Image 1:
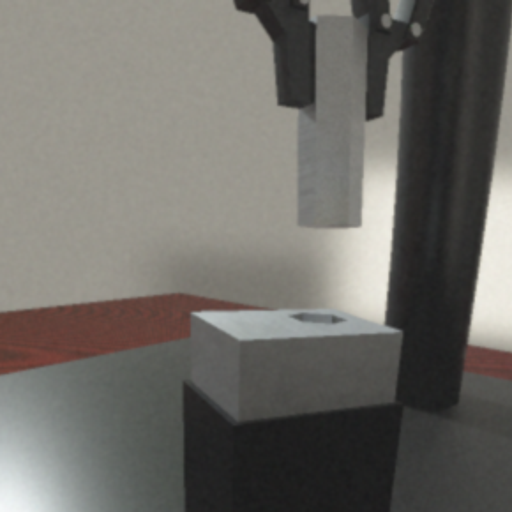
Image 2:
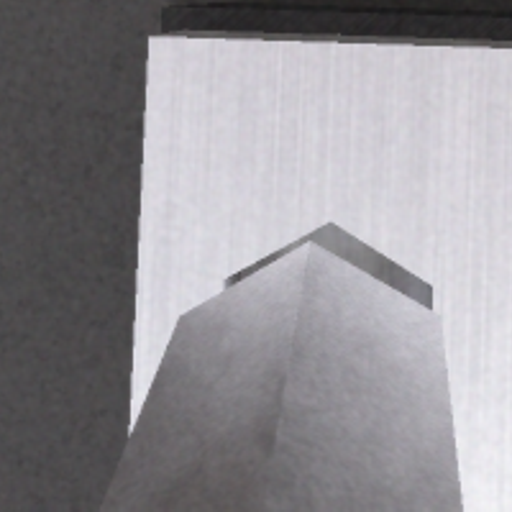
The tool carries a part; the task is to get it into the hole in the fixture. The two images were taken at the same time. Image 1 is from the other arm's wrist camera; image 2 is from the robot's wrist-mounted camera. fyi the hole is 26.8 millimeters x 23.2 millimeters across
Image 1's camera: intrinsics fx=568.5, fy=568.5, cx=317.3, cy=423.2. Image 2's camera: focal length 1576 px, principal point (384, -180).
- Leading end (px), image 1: (329, 226)
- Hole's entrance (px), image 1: (317, 318)
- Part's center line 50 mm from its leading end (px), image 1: (332, 89)
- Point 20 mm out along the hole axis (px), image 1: (321, 271)
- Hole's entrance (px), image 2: (326, 344)
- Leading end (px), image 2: (310, 391)
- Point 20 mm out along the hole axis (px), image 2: (318, 390)
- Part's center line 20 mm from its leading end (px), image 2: (297, 489)
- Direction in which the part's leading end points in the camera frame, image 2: [0.00, 0.00, 1.00]
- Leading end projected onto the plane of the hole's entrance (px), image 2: (327, 304)
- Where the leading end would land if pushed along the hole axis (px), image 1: (322, 320)
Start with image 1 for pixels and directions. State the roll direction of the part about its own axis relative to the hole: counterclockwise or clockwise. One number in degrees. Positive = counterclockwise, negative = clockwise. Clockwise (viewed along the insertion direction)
2
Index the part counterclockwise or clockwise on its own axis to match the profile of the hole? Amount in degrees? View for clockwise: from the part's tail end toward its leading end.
Clockwise, 2°
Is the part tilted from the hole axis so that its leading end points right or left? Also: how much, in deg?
Right, 3°
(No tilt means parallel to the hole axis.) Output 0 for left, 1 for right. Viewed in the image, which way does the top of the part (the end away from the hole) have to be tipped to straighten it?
1
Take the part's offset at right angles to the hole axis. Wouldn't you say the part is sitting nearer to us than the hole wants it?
Yes
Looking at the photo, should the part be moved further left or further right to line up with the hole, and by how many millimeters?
Further left, 2.3 mm
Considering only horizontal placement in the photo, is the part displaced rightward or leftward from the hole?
It's displaced rightward.
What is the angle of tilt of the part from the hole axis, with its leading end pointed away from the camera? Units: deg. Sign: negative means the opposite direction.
-5
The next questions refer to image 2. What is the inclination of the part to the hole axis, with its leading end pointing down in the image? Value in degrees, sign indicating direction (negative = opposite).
-6
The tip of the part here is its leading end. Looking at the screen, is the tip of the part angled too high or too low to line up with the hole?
Too high
